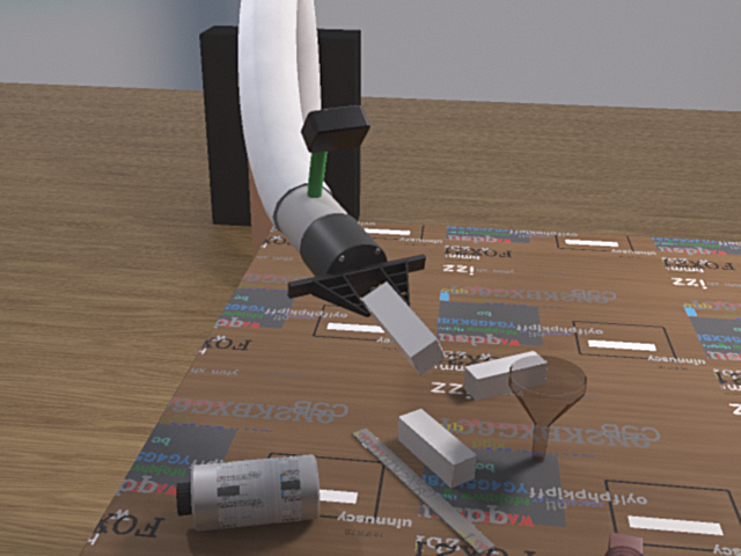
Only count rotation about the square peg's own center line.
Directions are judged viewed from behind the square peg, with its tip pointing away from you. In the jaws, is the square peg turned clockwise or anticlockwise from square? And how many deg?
28° clockwise

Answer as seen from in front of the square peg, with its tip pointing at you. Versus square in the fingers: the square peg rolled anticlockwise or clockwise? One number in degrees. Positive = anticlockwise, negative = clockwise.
28

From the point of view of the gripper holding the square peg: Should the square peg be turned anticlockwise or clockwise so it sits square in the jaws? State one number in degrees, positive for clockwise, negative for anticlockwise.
-28

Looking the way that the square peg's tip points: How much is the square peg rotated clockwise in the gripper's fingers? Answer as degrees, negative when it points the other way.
28
